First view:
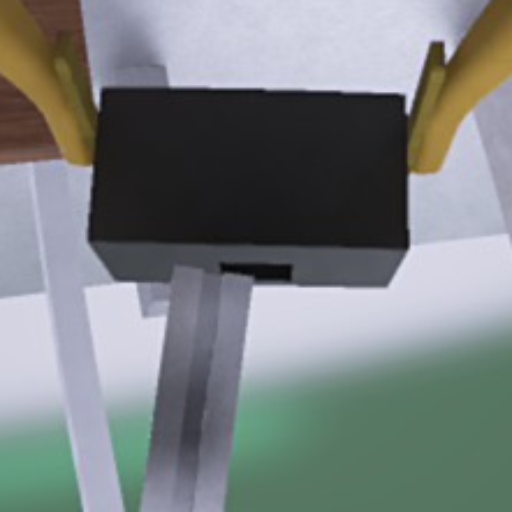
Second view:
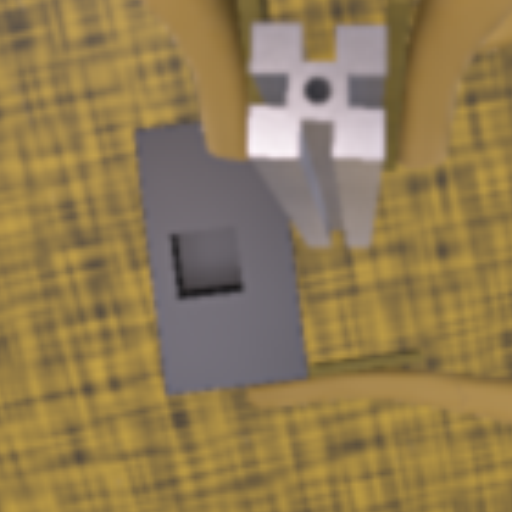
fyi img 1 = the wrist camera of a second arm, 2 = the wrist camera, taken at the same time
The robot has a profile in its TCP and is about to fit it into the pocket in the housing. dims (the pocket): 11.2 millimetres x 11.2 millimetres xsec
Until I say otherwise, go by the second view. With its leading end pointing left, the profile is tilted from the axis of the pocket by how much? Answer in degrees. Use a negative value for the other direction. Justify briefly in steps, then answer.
Leading end at x=340, y=216
50 mm back along its center line: x=335, y=189
If it were straight, that would be at x=363, y=226
The difference has a component of 28.5 px left
At about 7.65 px/mm, that's 28.5 / 7.65 = 3.7 mm
Its back end leans asin(3.7 / 50) = 4° that way, so its leading end points right
Answer: -4
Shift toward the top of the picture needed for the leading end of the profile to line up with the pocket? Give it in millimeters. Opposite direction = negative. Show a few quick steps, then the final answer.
Leading end at x=340, y=216, pocket at x=206, y=263
Gap along the axis ≈ 6.4 mm
Pushed straight in, it lands at x=337, y=215
Its miss has a component of 46.1 px toward the top of the picture
Scale that way ≈ 5.91 px/mm
Offset = 46.1 / 5.91 = 7.8 mm
Answer: -7.8
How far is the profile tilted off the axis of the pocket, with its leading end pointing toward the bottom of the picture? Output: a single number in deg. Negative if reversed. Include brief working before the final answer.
Leading end at x=340, y=216
50 mm back along its center line: x=335, y=189
If it were straight, that would be at x=363, y=226
The difference has a component of 36.9 px toward the top of the picture
At about 7.66 px/mm, that's 36.9 / 7.66 = 4.8 mm
Its back end leans asin(4.8 / 50) = 6° that way, so its leading end points toward the bottom of the picture
Answer: 6
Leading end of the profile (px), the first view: x=211, y=277
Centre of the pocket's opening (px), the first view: x=256, y=272
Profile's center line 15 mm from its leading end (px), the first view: x=195, y=392
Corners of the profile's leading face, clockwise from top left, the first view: x=174, y=265, x=253, y=277, x=245, y=288, x=172, y=277
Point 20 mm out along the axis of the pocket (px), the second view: x=203, y=270
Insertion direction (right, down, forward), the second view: [-0.10, -0.10, 0.99]
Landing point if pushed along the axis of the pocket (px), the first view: x=213, y=229
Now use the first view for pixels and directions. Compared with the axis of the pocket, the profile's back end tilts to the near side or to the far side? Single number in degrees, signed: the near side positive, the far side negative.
-4
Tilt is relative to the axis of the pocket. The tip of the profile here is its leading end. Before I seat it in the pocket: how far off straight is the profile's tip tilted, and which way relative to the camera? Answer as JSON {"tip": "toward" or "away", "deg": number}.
{"tip": "toward", "deg": 4}
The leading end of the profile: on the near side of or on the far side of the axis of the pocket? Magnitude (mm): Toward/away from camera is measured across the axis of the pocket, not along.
22.7 mm to the near side
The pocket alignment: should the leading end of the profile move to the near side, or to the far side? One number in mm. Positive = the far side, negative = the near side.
22.7
